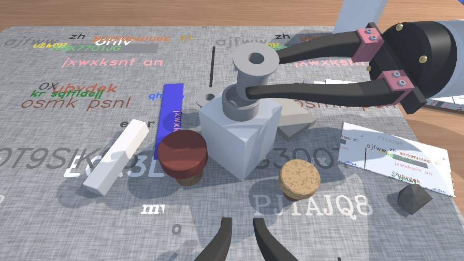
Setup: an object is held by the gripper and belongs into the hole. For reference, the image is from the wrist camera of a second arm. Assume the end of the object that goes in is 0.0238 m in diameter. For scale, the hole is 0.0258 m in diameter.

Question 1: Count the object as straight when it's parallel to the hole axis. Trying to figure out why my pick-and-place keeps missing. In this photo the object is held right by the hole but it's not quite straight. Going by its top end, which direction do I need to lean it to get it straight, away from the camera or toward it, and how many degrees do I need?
Away from the camera, 9°

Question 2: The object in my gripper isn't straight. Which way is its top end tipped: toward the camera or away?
Toward the camera.

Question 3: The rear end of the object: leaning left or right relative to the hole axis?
right

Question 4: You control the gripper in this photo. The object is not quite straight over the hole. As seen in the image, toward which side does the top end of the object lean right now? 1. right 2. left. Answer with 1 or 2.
1

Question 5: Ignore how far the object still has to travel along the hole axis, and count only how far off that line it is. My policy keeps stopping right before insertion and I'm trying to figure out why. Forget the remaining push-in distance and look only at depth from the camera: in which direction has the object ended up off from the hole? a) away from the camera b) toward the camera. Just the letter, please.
a

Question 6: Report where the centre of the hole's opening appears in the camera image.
(241, 95)

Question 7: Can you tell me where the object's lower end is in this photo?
(250, 89)

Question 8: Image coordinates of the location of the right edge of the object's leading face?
(265, 90)

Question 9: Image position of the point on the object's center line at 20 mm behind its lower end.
(253, 71)

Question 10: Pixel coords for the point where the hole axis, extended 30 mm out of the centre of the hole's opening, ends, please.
(242, 64)

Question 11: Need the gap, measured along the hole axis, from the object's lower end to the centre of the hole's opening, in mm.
5.2

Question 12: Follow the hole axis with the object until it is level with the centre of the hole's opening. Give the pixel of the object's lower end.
(250, 94)

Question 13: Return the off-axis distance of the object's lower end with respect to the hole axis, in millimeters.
7.8

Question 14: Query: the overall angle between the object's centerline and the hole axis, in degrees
9
